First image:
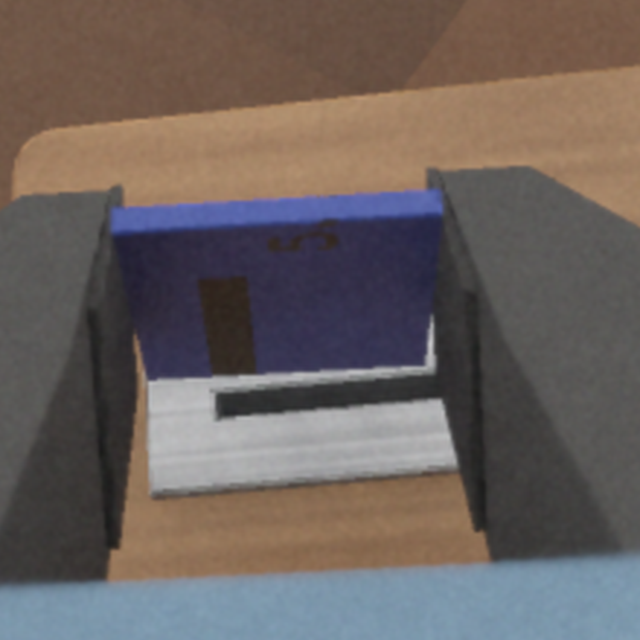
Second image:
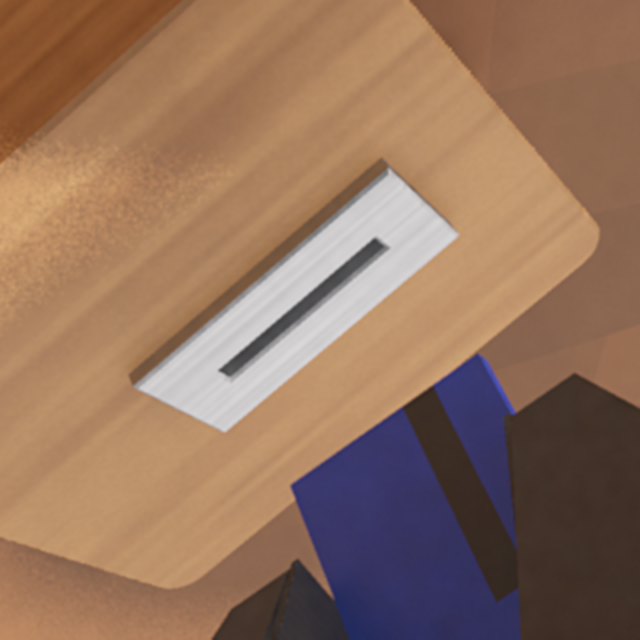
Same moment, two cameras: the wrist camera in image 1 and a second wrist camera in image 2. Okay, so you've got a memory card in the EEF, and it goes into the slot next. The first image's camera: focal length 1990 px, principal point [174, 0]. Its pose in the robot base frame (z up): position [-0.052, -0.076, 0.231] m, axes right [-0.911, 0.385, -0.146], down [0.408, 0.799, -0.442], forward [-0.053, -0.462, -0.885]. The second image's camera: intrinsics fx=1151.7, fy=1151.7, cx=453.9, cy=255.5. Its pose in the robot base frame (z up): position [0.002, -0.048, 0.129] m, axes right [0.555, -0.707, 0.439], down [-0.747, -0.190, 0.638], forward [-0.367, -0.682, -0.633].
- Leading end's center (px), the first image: [285, 362]
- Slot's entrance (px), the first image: [339, 393]
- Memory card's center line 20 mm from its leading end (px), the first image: [279, 274]
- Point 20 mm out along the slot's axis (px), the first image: [323, 332]
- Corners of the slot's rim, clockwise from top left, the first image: [214, 392], [464, 369], [467, 394], [215, 417]
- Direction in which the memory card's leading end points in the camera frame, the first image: [0.07, 0.50, 0.86]
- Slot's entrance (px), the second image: [302, 310]
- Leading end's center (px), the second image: [386, 421]
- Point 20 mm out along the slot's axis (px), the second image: [369, 438]
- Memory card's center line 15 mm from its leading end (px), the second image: [445, 548]
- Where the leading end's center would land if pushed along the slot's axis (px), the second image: [309, 281]
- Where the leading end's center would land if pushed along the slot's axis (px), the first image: [307, 426]
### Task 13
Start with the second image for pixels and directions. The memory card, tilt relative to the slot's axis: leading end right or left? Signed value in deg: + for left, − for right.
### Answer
-3
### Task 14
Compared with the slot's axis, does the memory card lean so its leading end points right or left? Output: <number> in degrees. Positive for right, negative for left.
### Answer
3
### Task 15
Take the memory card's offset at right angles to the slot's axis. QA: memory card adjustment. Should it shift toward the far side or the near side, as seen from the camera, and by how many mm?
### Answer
Far side, 3.8 mm
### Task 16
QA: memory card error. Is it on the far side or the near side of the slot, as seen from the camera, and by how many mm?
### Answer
Near side, 3.8 mm
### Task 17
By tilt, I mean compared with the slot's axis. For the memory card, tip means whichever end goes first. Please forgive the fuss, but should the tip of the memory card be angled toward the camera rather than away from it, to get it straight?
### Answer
No
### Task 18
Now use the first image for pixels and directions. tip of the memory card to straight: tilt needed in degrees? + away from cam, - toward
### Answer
+2°
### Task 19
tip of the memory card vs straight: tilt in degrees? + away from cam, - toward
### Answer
-2°
